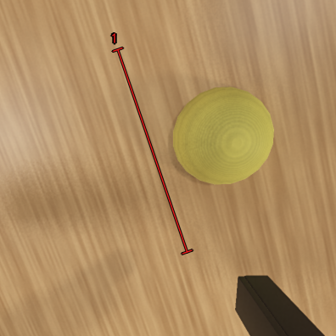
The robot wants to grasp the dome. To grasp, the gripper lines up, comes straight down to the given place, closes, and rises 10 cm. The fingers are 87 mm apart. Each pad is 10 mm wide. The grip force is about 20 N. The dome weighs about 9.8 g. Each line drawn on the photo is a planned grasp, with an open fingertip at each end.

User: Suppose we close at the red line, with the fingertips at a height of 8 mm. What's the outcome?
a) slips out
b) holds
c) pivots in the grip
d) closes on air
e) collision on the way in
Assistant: d
